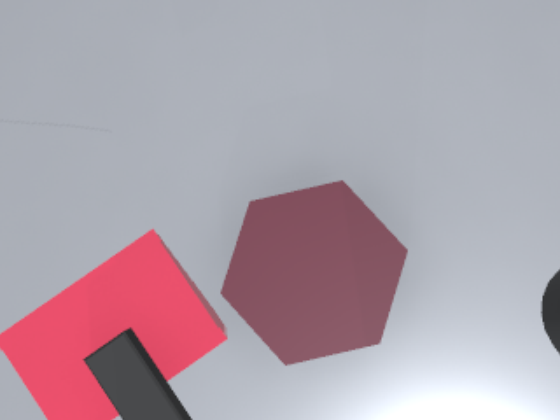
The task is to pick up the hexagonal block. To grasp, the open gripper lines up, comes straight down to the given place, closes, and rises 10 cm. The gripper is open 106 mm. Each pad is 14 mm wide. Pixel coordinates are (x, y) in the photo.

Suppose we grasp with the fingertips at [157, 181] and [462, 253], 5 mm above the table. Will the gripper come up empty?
No
